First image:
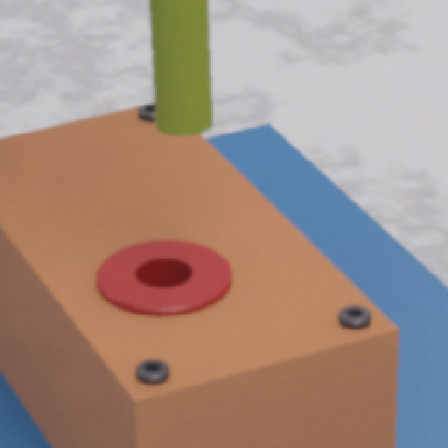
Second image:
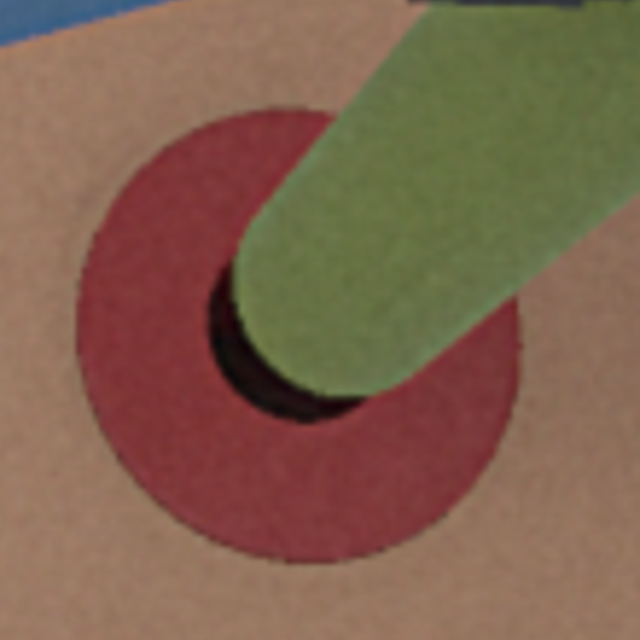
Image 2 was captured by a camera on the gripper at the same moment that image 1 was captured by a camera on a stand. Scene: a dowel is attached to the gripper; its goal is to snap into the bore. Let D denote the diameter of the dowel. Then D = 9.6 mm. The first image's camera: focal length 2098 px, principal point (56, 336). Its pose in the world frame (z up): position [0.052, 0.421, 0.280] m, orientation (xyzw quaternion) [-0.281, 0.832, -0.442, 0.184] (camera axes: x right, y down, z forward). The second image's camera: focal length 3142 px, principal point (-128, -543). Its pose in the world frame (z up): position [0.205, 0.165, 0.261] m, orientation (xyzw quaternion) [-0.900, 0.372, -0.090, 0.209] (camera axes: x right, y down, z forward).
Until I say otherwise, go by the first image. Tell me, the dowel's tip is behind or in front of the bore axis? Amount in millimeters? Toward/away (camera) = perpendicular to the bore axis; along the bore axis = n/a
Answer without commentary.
1.7 mm in front

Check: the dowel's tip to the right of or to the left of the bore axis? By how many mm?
4.3 mm right

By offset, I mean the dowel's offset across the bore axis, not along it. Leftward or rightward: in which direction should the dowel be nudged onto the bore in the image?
Leftward

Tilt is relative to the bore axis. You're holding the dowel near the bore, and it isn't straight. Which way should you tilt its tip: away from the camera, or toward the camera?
away

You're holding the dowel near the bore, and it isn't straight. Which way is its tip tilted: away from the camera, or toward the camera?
toward
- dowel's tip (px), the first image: (184, 124)
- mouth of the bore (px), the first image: (164, 273)
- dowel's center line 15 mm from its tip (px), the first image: (180, 40)
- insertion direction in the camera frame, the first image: [0.06, 0.84, 0.54]
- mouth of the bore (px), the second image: (300, 326)
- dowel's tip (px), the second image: (340, 286)
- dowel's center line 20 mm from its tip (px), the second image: (449, 179)
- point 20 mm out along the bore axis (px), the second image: (354, 245)
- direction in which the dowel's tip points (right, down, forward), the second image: [-0.08, 0.45, 0.89]
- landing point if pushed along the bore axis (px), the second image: (261, 402)
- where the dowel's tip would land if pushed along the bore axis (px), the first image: (188, 277)

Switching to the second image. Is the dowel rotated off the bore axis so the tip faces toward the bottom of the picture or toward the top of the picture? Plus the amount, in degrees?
0°
